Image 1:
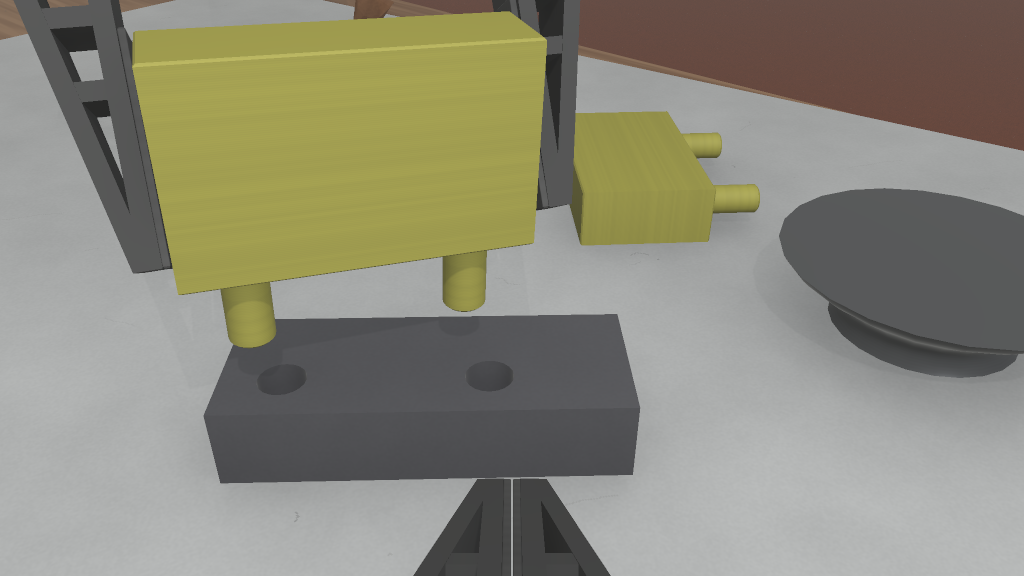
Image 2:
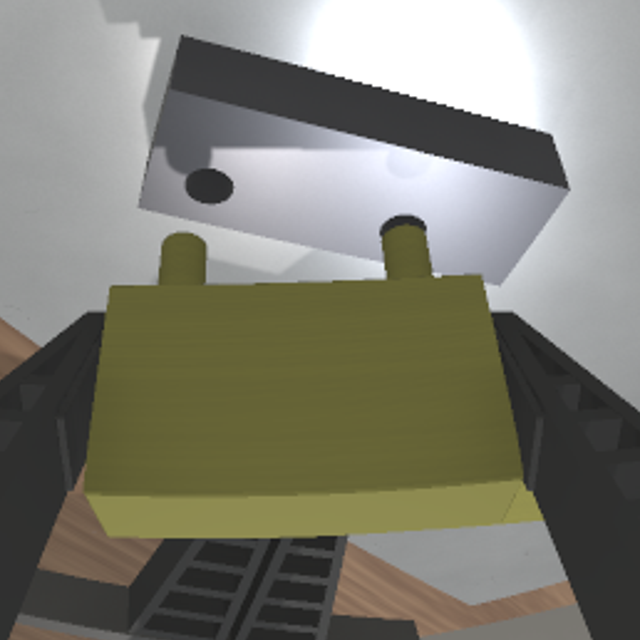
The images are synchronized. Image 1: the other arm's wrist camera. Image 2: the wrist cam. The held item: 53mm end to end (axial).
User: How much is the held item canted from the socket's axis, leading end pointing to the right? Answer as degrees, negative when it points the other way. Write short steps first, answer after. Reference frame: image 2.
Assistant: Leading end at x=294, y=242
50 mm back along its center line: x=304, y=497
If it were straight, that would be at x=291, y=495
The difference has a component of 12.7 px to the right
At about 6.95 px/mm, that's 12.7 / 6.95 = 1.8 mm
Its rear end leans asin(1.8 / 50) = 2° that way, so its leading end points to the left
=> -2
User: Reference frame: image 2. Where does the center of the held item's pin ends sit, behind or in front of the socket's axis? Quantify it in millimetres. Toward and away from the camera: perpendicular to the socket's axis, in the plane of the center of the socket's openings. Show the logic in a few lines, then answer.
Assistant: Image 2: leading end at x=294, y=242, socket at x=308, y=209
Image 1: leading end at x=362, y=318, socket at x=386, y=377
Let g be the gap along the axis, d the offset away from image 2's camera, and s the offset to the right in image 2
s ≈ -2.7 mm
In image 2 it looks 5.8 mm out along the axis: 0.71 g + 0.7 d + 0.01 s = 5.8
In image 1 it looks 11.5 mm out along the axis: 0.79 g - 0.61 d + 0.1 s = 11.5
Solving: g = 12.0 mm, d = -3.8 mm
=> in front, 3.8 mm
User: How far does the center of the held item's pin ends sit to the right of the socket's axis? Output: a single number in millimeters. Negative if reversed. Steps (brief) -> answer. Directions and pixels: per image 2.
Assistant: Leading end at x=294, y=242, socket at x=308, y=209
Gap along the axis ≈ 12.0 mm
Pushed straight in, it lands at x=294, y=195
Its miss has a component of 14.0 px to the left
Scale that way ≈ 5.18 px/mm
Offset = 14.0 / 5.18 = 2.7 mm
=> -2.7
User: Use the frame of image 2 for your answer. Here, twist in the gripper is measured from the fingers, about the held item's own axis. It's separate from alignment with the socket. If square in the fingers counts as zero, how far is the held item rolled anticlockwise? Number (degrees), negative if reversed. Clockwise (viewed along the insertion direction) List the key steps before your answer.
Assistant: Across its leading end, its midline runs from x=162, y=245 to x=425, y=237
Square in the fingers, that would run from x=162, y=244 to x=425, y=237
So it's rolled about 1° anticlockwise
=> 1
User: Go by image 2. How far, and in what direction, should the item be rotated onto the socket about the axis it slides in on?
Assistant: 18 degrees clockwise
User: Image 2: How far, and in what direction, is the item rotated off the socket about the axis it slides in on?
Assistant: 18 degrees counterclockwise
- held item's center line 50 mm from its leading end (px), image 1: x=346, y=55
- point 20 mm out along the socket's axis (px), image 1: x=377, y=290
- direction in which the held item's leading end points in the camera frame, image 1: [-0.04, 0.84, 0.54]
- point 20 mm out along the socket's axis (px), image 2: x=309, y=289
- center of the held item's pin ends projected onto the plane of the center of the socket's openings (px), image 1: x=368, y=368
